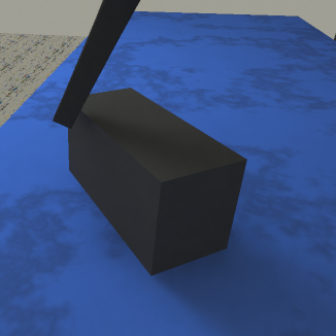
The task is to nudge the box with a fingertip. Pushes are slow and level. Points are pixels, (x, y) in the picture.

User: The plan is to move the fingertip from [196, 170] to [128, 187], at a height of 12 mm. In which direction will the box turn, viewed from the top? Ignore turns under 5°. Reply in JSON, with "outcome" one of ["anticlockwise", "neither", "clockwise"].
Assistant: {"outcome": "anticlockwise"}
